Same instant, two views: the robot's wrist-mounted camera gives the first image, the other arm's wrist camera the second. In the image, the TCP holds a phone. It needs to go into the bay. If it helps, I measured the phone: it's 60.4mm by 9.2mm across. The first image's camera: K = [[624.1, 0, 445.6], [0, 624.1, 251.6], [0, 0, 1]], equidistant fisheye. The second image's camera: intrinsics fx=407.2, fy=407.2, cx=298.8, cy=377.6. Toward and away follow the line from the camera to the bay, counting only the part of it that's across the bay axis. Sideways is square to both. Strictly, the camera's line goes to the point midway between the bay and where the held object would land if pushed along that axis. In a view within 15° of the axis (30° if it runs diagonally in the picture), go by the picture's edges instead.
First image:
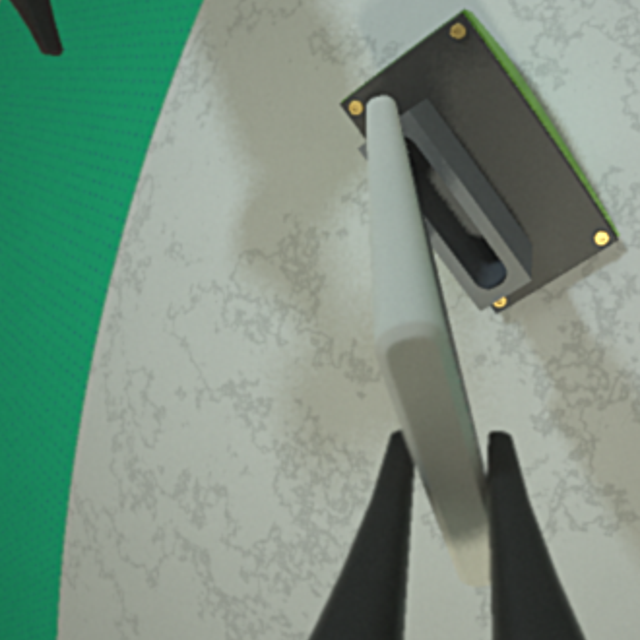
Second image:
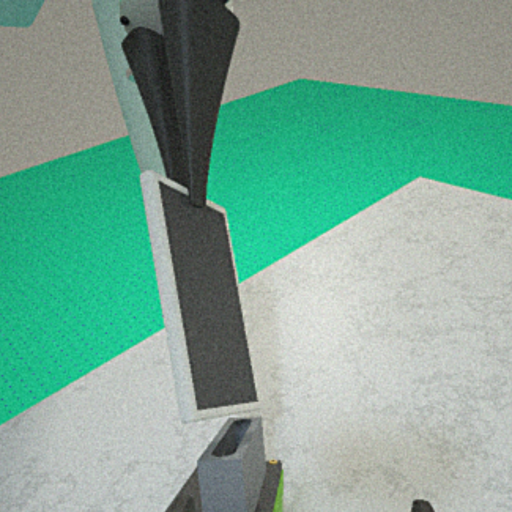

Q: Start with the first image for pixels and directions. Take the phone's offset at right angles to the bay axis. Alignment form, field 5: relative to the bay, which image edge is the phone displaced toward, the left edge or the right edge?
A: Left edge

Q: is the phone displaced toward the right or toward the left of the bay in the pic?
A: toward the left

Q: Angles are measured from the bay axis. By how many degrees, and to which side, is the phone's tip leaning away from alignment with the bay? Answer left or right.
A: 16 degrees, left

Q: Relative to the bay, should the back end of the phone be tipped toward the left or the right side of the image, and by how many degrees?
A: Toward the left side, 16 degrees

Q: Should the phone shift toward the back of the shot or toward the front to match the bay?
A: Toward the back

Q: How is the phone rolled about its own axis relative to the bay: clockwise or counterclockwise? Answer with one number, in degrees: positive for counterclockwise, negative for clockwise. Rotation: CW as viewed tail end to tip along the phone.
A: -24

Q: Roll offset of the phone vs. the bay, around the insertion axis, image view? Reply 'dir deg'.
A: cw 24

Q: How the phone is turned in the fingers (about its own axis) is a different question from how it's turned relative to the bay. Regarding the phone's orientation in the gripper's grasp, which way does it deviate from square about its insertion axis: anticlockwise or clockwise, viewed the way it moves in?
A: Anticlockwise

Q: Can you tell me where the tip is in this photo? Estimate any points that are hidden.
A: (401, 185)

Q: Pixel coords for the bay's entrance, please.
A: (445, 215)

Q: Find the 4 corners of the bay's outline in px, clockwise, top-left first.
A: (376, 151), (405, 130), (512, 276), (483, 294)

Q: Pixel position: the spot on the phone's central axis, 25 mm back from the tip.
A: (406, 217)

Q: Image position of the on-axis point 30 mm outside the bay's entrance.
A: (433, 243)

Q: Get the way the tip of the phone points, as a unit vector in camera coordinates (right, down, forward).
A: [-0.13, -0.45, 0.88]

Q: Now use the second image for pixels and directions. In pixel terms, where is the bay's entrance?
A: (234, 435)

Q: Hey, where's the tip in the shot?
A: (225, 416)

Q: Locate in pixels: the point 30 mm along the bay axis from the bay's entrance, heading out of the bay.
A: (228, 385)

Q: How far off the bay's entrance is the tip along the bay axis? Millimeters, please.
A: 17.2 mm

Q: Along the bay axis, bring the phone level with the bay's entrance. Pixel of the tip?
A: (229, 446)

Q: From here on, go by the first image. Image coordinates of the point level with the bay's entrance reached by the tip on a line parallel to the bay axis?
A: (411, 173)
